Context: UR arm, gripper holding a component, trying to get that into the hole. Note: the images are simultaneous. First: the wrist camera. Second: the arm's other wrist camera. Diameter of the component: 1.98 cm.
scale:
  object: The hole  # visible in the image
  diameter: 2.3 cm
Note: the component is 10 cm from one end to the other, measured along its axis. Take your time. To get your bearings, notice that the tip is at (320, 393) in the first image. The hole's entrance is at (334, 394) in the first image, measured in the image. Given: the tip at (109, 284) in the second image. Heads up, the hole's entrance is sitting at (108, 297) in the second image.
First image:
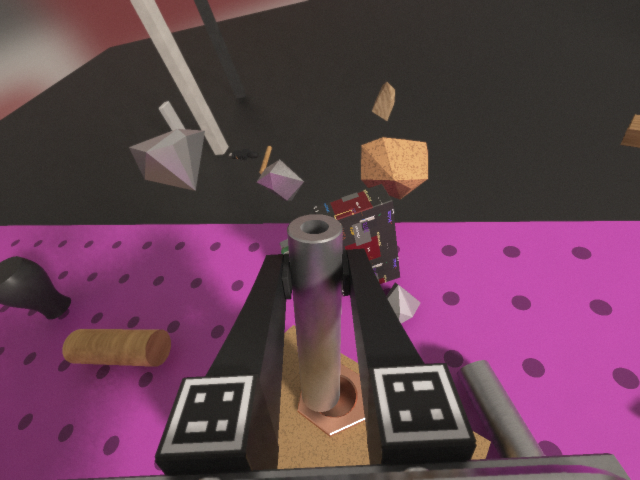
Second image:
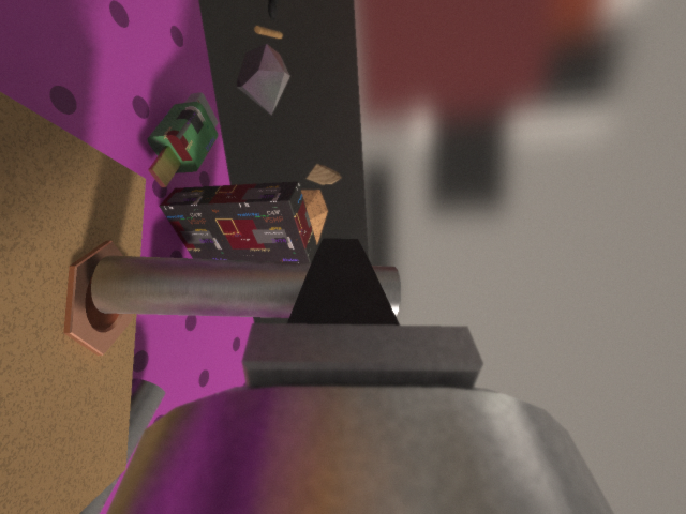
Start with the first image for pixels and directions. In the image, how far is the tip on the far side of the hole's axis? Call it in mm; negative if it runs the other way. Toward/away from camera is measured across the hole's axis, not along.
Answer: -0.8
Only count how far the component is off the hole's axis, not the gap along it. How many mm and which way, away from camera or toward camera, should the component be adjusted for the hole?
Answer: 0.8 mm away from the camera.
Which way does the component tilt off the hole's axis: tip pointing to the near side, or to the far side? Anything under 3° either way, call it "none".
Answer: none
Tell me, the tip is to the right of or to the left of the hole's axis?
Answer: left
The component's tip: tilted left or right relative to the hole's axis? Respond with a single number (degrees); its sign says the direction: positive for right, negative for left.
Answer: -1
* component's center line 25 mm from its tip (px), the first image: (319, 362)
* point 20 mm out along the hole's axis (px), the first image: (333, 370)
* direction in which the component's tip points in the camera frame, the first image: [0.03, 0.84, 0.54]
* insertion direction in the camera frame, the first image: [0.05, 0.83, 0.55]
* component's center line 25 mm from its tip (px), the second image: (183, 286)
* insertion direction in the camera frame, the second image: [-1.00, -0.03, -0.05]
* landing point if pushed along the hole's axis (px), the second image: (100, 283)
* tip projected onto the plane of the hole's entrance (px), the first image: (321, 396)
